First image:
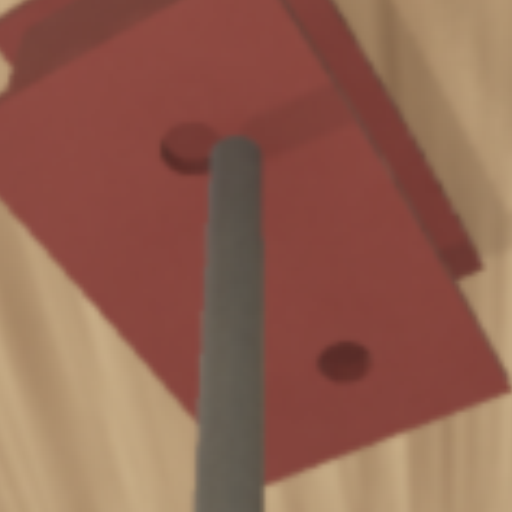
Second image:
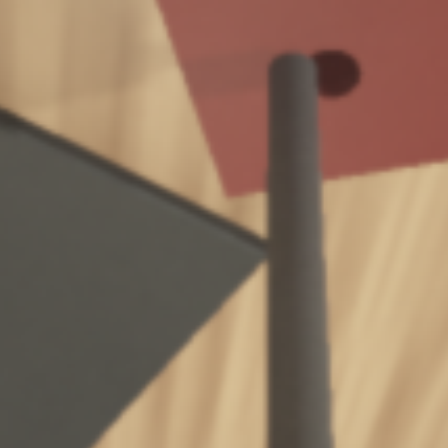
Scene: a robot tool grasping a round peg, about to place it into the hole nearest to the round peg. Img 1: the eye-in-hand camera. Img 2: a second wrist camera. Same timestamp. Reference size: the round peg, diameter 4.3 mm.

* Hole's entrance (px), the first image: [192, 149]
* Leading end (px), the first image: [236, 157]
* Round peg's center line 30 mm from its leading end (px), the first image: [231, 407]
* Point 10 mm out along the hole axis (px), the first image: [188, 215]
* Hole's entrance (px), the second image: [331, 74]
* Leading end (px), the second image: [291, 72]
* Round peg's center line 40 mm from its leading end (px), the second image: [299, 413]
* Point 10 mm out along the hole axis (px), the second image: [333, 139]
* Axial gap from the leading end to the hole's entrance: 1.4 mm
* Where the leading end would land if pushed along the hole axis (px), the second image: [292, 63]
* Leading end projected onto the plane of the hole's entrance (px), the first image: [236, 148]
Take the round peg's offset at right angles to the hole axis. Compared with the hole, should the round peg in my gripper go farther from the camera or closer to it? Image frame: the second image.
It should go farther from the camera.
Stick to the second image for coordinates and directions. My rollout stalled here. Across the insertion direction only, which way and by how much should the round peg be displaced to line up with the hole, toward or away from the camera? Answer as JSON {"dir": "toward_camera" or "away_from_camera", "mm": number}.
{"dir": "away_from_camera", "mm": 1.2}
